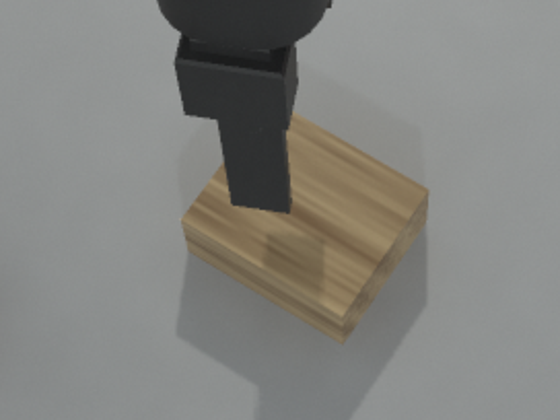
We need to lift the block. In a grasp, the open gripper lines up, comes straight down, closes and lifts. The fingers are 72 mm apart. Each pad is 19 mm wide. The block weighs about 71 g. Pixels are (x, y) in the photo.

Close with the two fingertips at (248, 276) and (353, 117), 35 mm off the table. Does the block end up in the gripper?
No.
